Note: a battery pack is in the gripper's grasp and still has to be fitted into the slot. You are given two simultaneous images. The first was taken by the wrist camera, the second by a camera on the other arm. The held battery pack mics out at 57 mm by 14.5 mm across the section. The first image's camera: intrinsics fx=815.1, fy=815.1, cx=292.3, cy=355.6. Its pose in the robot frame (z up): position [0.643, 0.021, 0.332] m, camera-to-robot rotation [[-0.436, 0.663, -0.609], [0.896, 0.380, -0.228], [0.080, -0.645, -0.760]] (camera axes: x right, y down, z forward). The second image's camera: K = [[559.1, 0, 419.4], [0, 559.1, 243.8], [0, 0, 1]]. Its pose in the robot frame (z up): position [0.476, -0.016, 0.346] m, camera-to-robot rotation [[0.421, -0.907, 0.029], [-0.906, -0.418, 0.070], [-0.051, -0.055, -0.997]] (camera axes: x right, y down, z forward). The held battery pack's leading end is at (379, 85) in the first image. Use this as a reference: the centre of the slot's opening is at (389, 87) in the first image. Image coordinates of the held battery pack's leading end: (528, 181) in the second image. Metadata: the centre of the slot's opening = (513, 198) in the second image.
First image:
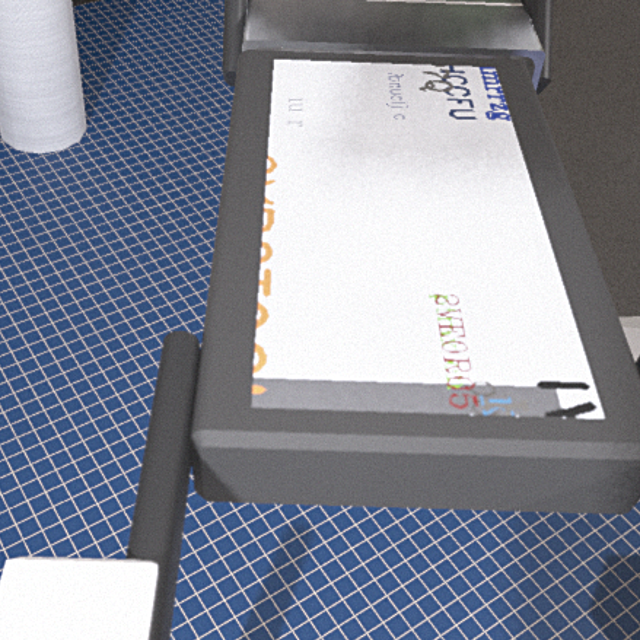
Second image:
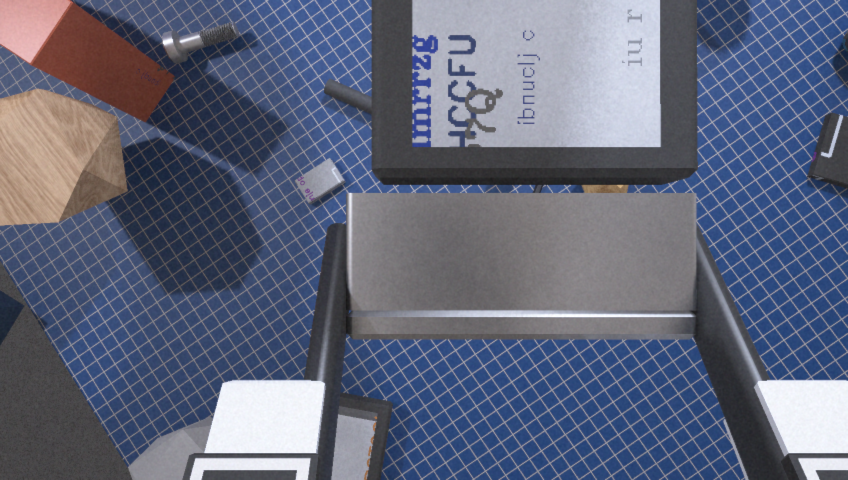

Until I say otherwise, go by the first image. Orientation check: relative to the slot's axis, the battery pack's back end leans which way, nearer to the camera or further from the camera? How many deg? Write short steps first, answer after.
Tip at (379, 85)
50 mm back along its center line: (396, 242)
If it were straight, that would be at (396, 242)
The difference has a component of 0.0 px nearer to the camera
At about 4.83 px/mm, that's 0.0 / 4.83 = 0.0 mm
Its back end leans asin(0.0 / 50) = 0° that way
Final answer: 0°
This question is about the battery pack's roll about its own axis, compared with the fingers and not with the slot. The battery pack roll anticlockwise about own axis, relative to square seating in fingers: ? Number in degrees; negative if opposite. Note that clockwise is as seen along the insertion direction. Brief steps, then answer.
Across its tip, its midline runs from (245, 80) to (512, 90)
Square in the fingers, that would run from (245, 80) to (512, 90)
So it's rolled about 0°
Final answer: 0
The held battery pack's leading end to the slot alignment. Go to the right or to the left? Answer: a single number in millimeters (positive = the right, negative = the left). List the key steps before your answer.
Tip at (379, 85), slot at (389, 87)
Gap along the axis ≈ 2.9 mm
Pushed straight in, it lands at (378, 78)
Its miss has a component of 9.6 px to the left
Scale that way ≈ 4.91 px/mm
Offset = 9.6 / 4.91 = 2.0 mm
Final answer: 2.0
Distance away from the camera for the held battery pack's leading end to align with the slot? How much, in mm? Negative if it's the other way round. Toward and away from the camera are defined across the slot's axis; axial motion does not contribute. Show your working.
The first image: tip at (379, 85), slot at (389, 87)
The second image: tip at (528, 181), slot at (513, 198)
Let g be the gap along the axis, d the offset away from the first image's camera, and s the offset to the right in the first image
s ≈ -2.0 mm
In the first image it looks -0.7 mm out along the axis: 0.49 g + 0.87 d + 0.01 s = -0.7
In the second image it looks 3.0 mm out along the axis: 1.0 g - 0.08 d + 0.03 s = 3.0
Solving: g = 2.9 mm, d = -2.4 mm
Final answer: 2.4
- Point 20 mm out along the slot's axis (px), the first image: (396, 140)
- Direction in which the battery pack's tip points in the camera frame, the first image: [0.02, -0.73, 0.68]
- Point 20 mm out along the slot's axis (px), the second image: (513, 91)
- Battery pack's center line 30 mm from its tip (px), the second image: (528, 19)
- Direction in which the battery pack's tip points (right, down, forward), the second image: [0.00, 1.00, -0.01]
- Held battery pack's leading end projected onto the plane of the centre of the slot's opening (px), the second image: (528, 197)
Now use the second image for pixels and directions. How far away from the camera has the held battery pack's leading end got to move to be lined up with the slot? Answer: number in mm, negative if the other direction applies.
1.5
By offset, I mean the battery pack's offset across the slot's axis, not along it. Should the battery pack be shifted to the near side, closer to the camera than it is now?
No
